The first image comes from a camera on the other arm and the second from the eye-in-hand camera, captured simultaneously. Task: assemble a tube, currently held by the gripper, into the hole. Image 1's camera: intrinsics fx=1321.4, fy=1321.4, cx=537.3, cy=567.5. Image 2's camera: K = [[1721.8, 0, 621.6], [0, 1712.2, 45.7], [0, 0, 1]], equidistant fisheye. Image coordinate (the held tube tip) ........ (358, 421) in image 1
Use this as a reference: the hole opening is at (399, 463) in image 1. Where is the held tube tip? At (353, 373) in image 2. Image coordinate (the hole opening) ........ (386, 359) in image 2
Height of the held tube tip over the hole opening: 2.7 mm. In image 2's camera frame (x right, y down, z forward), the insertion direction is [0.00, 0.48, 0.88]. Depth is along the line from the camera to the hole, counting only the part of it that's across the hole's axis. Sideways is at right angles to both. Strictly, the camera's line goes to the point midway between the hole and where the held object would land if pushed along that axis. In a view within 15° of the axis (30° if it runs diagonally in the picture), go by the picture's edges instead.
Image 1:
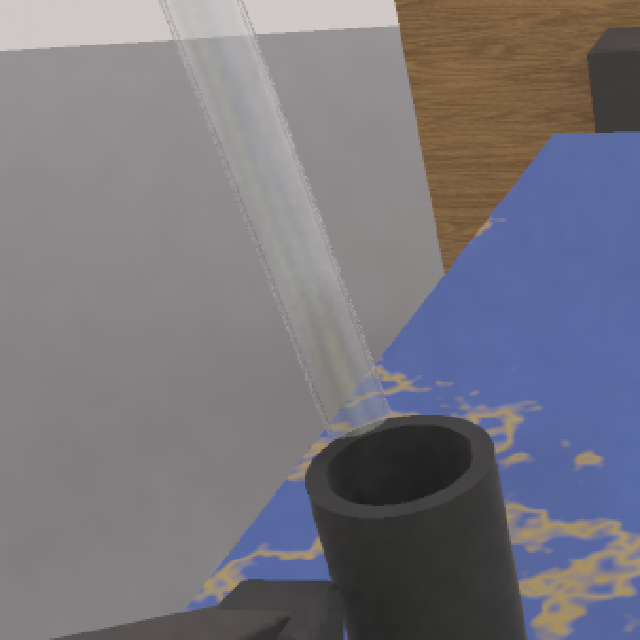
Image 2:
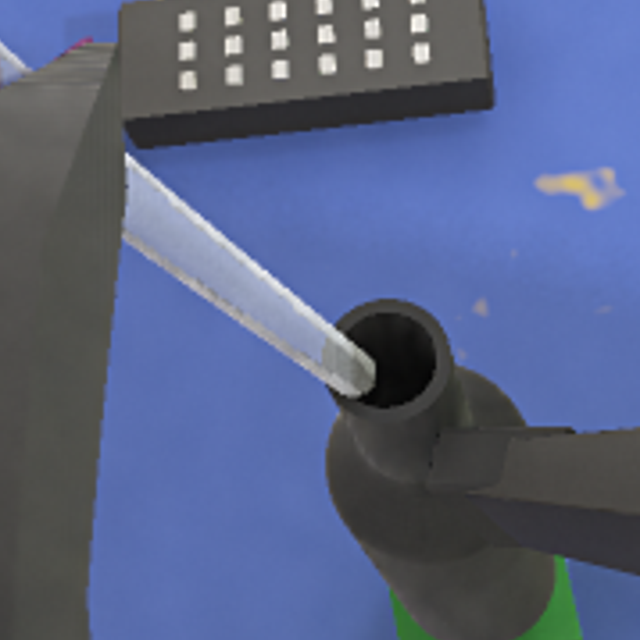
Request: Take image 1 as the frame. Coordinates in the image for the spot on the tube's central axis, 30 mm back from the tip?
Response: (224, 62)
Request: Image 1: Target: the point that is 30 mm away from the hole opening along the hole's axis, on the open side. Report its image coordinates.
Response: (318, 104)
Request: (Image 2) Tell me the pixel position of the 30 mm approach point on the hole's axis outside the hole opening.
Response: (350, 274)
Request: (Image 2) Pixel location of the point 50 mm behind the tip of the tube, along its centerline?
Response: (223, 275)
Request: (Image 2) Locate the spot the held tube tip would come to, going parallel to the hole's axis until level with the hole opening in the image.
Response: (356, 380)
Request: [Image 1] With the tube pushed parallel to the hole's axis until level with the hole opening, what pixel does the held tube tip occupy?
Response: (365, 448)
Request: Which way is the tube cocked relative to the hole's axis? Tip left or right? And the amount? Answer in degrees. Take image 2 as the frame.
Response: Right, 8.1°
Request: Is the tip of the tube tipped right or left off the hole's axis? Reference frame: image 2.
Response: Right
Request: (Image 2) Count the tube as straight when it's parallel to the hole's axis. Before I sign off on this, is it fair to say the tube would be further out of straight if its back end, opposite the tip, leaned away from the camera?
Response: No
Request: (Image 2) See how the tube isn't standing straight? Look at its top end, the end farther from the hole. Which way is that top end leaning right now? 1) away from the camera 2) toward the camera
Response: 2
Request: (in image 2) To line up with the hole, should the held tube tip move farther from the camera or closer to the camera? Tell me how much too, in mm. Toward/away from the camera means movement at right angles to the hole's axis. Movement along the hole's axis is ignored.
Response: Farther, 0.9 mm
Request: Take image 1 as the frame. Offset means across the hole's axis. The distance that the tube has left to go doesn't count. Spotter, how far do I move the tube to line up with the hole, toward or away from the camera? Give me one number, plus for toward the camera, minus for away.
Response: +3.7 mm
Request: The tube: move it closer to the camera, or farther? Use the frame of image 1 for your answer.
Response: Closer
